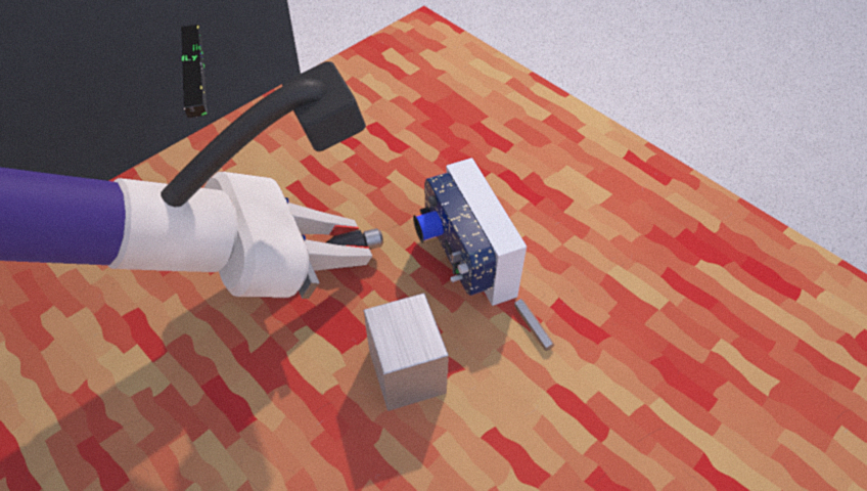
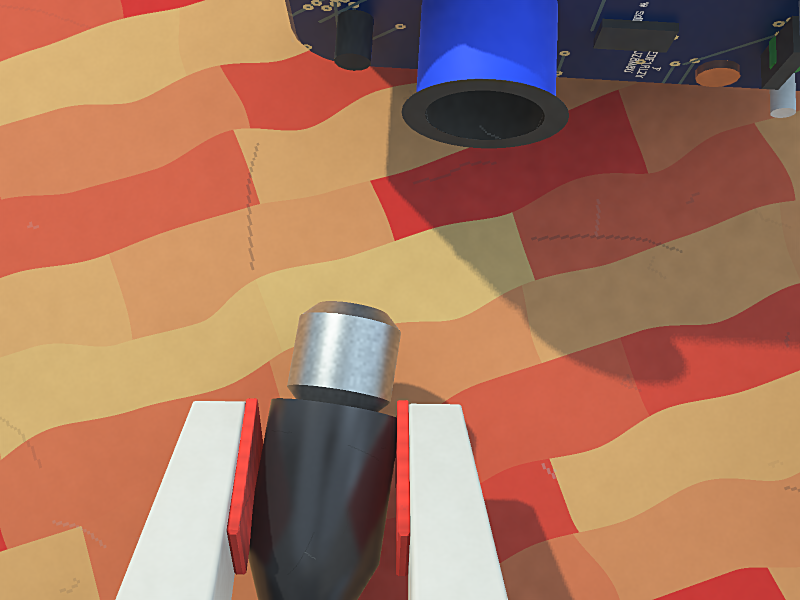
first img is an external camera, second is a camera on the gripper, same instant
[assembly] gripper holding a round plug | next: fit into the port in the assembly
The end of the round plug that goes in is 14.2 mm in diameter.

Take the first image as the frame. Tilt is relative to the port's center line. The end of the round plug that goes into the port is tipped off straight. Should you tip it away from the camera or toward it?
away
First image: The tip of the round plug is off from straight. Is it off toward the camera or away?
toward
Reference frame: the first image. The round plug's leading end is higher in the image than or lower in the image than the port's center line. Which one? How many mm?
Higher, 2.4 mm
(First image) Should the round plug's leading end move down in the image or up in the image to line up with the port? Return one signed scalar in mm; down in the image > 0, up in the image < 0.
2.4
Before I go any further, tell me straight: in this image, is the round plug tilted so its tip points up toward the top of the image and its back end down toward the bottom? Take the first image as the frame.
No
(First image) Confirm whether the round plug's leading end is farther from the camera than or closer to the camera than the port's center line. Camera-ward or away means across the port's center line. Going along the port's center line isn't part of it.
Farther
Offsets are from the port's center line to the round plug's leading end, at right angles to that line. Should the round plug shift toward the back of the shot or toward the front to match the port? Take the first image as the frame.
Toward the front
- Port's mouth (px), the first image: (418, 229)
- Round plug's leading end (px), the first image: (381, 236)
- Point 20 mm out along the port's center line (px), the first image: (391, 237)
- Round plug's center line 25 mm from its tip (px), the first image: (348, 244)
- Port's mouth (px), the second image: (484, 116)
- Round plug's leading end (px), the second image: (352, 310)
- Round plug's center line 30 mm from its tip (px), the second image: (316, 530)
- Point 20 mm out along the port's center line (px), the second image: (477, 270)
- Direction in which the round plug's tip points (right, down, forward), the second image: [0.15, -0.97, 0.21]
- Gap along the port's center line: 22.4 mm
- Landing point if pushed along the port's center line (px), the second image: (364, 158)
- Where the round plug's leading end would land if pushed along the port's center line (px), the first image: (410, 227)
